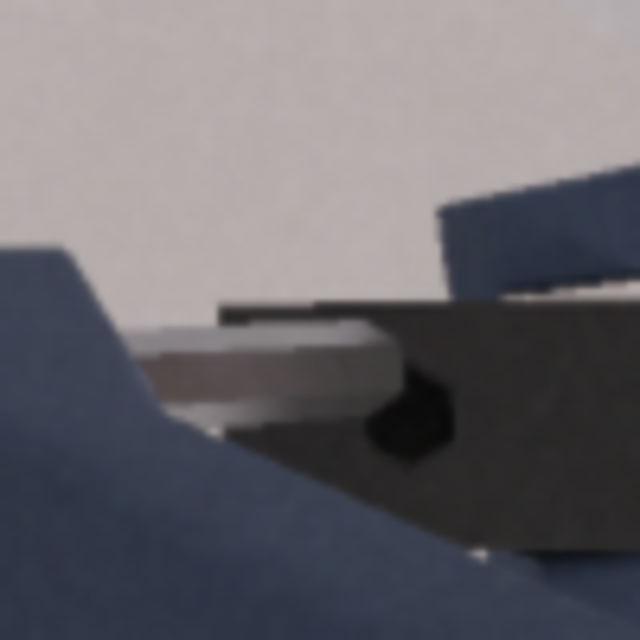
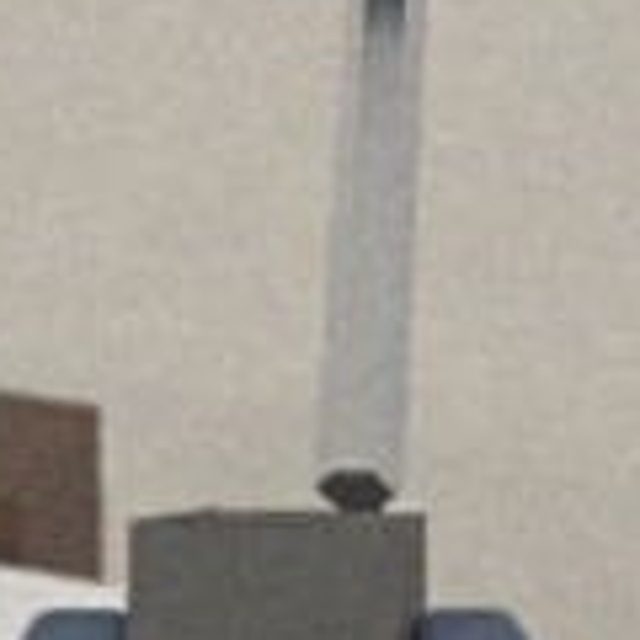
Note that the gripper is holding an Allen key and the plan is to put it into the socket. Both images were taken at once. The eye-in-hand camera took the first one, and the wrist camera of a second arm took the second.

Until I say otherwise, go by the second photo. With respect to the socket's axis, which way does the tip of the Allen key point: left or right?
left
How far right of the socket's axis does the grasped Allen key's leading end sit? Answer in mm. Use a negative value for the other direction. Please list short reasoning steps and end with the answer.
Tip at x=357, y=494, socket at x=305, y=514
Gap along the axis ≈ 1.3 mm
Pushed straight in, it lands at x=357, y=514
Its miss has a component of 52.1 px right
Scale that way ≈ 15.89 px/mm
Offset = 52.1 / 15.89 = 3.3 mm
Answer: 3.3
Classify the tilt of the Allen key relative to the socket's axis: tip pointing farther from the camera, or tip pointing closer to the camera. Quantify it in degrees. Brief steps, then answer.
If it were straight, the Allen key would be seen about 89° from end-on
It's seen about 120° from end-on
Its rear end leans 120 - 89 = 31° farther from the camera, so its tip points closer to the camera
Answer: closer, 31°
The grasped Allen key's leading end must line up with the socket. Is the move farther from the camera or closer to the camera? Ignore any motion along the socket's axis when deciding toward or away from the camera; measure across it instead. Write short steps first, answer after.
Tip at x=357, y=494, socket at x=305, y=514
Gap along the axis ≈ 1.3 mm
Pushed straight in, it lands at x=357, y=514
Its miss has a component of 0.9 px farther from the camera
Scale that way ≈ 0.43 px/mm
Offset = 0.9 / 0.43 = 2.1 mm
Answer: closer
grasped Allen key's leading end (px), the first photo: x=369, y=367
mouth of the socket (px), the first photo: x=409, y=417
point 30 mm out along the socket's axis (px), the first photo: x=422, y=438
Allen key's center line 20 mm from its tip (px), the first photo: x=187, y=378
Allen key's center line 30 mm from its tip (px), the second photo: x=379, y=118
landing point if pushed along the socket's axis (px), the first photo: x=369, y=367
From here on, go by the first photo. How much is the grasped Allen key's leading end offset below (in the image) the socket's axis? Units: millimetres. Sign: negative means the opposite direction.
-3.1
